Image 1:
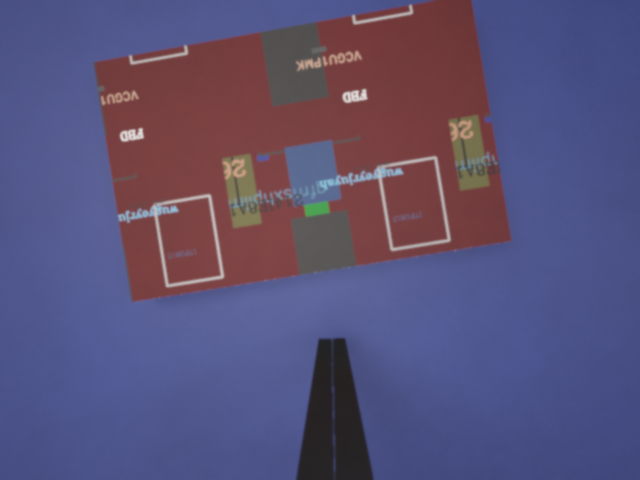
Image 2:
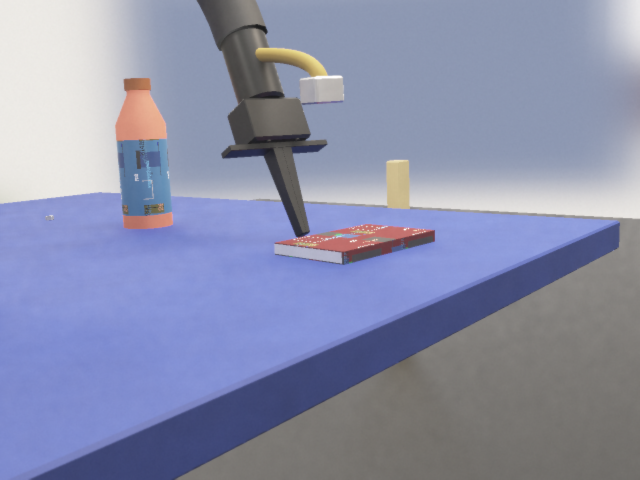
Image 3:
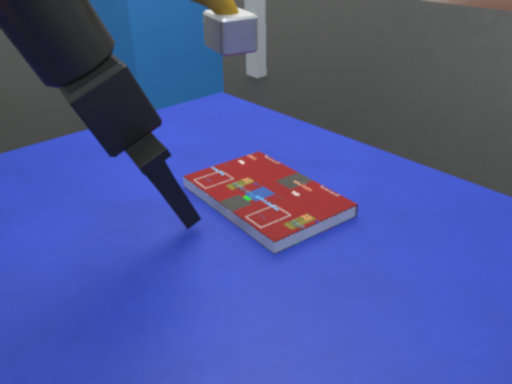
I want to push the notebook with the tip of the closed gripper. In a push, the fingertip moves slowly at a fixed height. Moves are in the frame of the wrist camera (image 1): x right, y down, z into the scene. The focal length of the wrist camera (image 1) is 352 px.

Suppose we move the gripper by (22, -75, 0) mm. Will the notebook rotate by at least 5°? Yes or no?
Yes
